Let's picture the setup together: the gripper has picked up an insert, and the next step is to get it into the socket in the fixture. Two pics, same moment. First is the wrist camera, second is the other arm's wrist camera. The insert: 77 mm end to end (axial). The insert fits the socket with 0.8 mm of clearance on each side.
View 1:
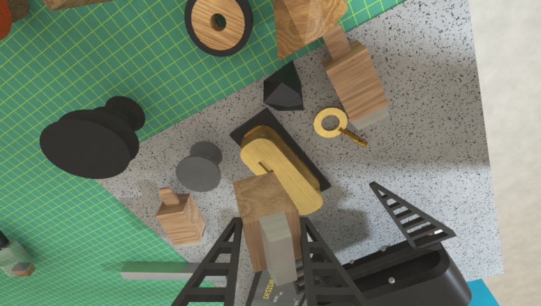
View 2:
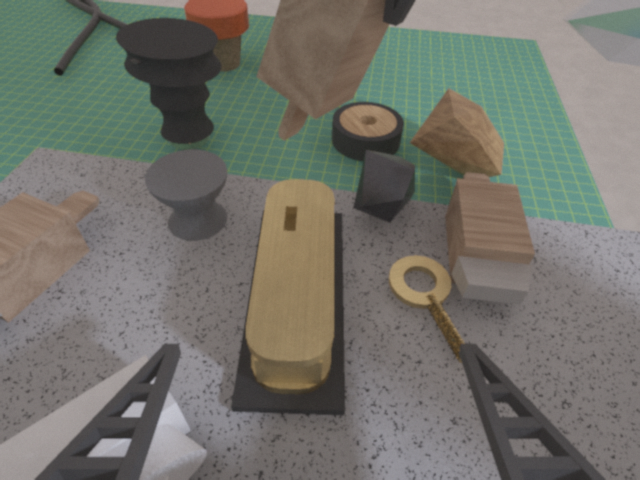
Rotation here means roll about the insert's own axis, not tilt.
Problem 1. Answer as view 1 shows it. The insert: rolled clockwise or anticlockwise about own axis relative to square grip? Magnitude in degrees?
anticlockwise, 8°

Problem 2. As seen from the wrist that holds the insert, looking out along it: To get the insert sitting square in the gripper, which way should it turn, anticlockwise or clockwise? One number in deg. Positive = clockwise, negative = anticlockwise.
+8

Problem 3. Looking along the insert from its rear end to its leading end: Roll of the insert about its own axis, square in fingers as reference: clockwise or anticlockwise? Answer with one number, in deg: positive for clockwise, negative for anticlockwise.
-8

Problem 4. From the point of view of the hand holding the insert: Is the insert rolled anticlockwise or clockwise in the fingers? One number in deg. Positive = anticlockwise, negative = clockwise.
+8
